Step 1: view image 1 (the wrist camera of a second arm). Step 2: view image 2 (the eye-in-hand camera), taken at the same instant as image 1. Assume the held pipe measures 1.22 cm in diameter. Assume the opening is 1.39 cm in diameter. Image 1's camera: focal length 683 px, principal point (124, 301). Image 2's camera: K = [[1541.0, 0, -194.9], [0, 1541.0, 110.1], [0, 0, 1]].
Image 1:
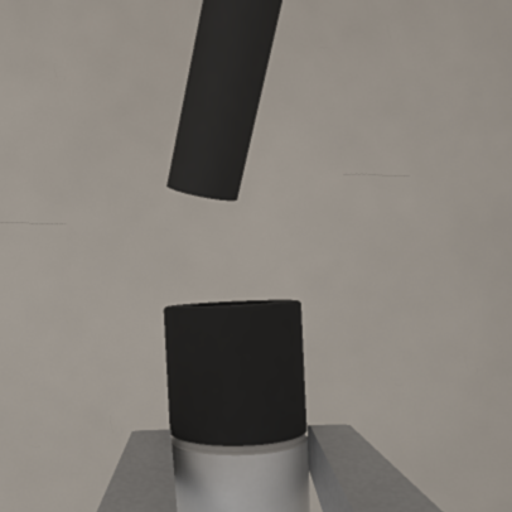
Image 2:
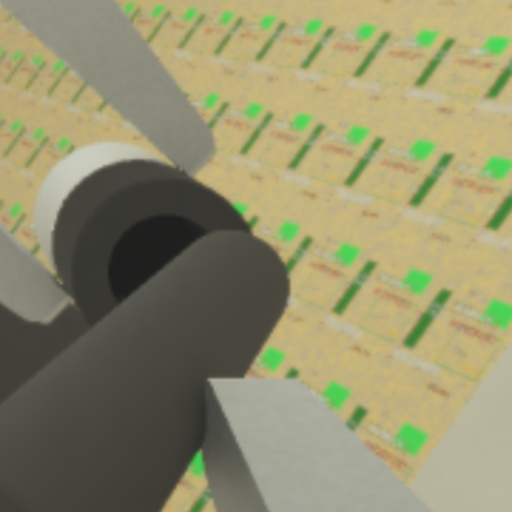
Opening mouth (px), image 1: (231, 303)
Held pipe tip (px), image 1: (201, 192)
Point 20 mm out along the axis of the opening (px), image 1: (225, 184)
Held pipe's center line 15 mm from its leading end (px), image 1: (221, 101)
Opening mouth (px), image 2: (166, 271)
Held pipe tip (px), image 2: (231, 285)
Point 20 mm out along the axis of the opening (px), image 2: (199, 304)
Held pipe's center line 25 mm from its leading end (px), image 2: (194, 328)
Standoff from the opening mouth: 19.0 mm
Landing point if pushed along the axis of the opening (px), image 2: (196, 256)
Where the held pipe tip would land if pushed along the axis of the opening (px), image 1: (207, 304)

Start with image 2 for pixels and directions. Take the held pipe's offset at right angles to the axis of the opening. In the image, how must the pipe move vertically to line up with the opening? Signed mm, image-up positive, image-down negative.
-1.9 mm

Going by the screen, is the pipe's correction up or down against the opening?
The correction is down on the screen.

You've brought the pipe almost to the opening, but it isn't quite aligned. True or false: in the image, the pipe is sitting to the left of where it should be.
False

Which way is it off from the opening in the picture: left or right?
Right

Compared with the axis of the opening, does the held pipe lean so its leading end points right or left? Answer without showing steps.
Right

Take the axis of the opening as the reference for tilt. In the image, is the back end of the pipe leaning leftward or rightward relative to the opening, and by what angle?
Leftward, 20.4°
